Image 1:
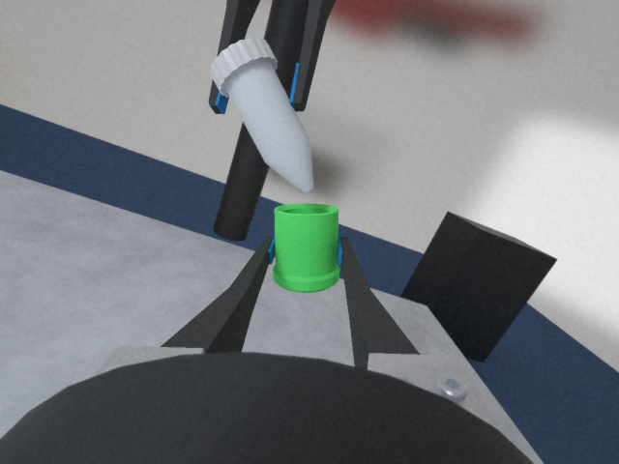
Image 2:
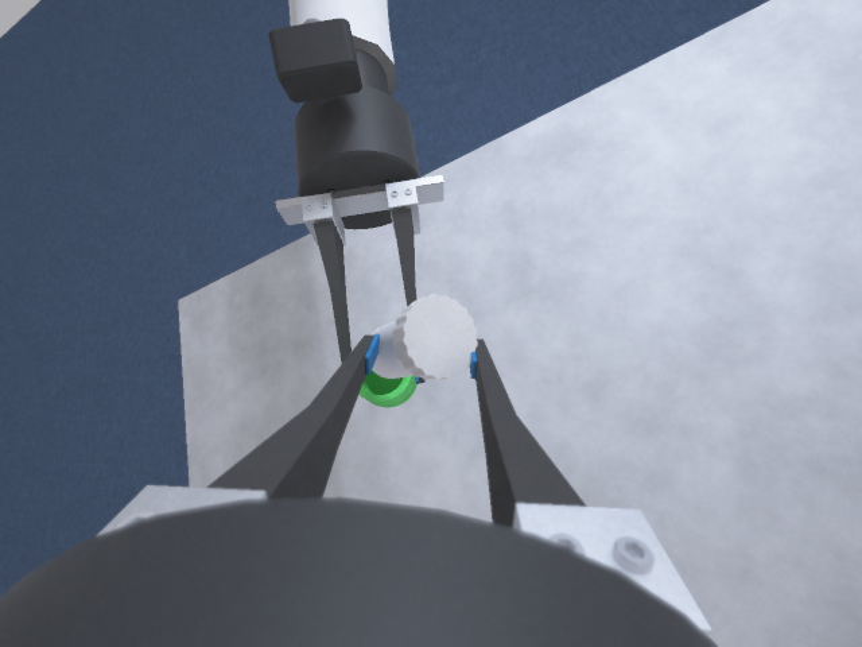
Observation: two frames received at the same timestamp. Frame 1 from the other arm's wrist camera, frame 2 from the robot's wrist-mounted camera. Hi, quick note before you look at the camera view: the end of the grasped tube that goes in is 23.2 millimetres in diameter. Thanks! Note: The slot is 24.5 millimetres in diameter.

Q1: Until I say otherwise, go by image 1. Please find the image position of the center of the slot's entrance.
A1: (306, 208)
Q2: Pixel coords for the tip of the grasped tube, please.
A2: (308, 191)
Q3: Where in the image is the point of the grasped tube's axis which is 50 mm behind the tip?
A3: (256, 92)
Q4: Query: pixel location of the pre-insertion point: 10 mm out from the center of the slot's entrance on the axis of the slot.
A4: (306, 188)
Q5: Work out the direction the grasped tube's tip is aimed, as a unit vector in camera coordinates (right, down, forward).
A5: [0.47, 0.88, 0.11]
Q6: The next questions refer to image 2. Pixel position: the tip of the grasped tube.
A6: (373, 357)
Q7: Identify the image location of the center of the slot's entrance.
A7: (379, 369)
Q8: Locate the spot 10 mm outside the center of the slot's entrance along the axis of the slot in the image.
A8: (377, 367)
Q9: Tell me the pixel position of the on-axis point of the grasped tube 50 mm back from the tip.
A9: (421, 342)
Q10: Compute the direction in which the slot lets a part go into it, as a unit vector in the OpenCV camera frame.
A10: [0.01, 0.23, 0.97]
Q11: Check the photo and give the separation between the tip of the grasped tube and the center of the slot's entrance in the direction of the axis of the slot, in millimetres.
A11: 9 mm
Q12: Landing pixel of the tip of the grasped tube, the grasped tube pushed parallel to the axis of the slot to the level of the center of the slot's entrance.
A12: (376, 359)
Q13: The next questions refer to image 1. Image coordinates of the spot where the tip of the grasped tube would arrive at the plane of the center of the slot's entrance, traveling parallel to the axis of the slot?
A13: (308, 210)
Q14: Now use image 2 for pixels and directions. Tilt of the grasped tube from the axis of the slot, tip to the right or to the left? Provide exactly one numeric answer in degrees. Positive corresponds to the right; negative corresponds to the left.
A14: -29
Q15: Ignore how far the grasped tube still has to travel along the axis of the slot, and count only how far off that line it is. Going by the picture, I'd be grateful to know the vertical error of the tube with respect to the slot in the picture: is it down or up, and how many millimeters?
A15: Up, 5 mm
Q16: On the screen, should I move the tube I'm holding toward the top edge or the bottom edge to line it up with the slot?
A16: bottom
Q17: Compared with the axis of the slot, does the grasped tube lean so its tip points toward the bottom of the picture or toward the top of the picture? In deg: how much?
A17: up, 1°
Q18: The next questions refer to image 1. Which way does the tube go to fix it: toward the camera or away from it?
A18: Away from the camera, 5 mm.
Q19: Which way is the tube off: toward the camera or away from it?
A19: Toward the camera, 5 mm.
